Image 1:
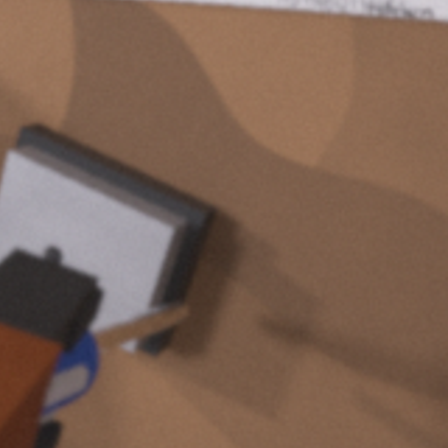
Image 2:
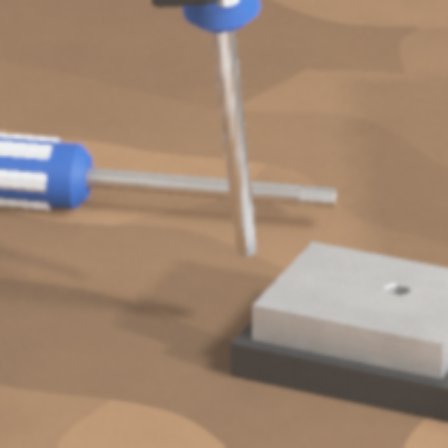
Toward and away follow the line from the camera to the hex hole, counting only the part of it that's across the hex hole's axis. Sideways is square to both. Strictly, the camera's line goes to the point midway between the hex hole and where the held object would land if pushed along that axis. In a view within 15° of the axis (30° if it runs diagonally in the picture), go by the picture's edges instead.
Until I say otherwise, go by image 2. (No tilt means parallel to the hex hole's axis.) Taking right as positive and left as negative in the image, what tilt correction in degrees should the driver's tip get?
-5°
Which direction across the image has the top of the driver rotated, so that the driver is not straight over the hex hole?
Left
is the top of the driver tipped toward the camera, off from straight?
yes
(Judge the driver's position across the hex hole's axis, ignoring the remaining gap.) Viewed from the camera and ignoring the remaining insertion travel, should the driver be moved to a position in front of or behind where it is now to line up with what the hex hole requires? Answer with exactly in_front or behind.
in_front
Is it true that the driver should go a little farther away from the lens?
No
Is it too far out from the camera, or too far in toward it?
Too far out from the camera, 10.8 mm.
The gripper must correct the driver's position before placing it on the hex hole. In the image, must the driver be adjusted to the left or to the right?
To the right
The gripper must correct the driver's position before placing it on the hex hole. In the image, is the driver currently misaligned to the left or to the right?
To the left
